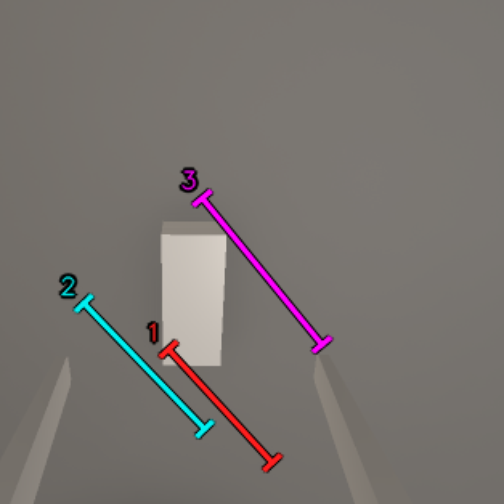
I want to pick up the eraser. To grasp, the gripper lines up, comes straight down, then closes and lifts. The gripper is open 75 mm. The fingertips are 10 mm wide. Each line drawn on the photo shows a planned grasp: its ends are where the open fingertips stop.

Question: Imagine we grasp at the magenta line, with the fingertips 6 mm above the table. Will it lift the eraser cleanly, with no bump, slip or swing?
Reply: No.
